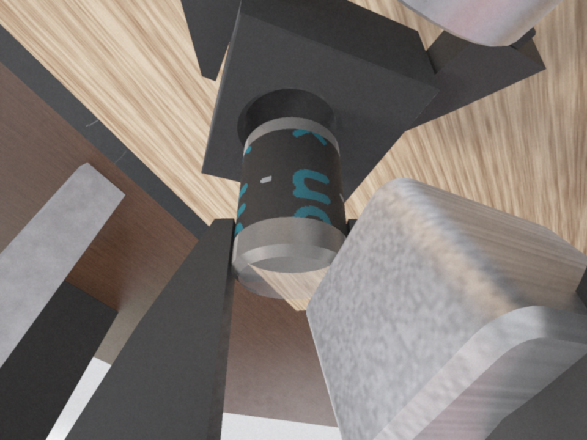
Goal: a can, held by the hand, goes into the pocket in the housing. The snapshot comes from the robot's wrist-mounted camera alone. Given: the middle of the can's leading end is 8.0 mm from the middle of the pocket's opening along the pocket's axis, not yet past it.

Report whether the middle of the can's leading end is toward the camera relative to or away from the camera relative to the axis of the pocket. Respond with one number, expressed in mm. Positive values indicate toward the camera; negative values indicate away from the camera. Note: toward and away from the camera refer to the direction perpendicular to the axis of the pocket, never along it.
0
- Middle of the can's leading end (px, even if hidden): (291, 150)
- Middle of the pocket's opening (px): (290, 132)
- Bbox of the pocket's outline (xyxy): [243, 92, 336, 165]
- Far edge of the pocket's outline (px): (290, 165)
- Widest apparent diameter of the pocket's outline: 93 px
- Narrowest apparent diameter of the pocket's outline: 72 px
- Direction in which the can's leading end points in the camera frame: [0.00, -0.83, 0.55]
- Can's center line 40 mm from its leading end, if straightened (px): (291, 263)
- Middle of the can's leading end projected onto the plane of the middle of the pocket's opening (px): (291, 132)
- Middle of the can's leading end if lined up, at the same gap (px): (290, 150)
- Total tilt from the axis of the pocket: 0.3°
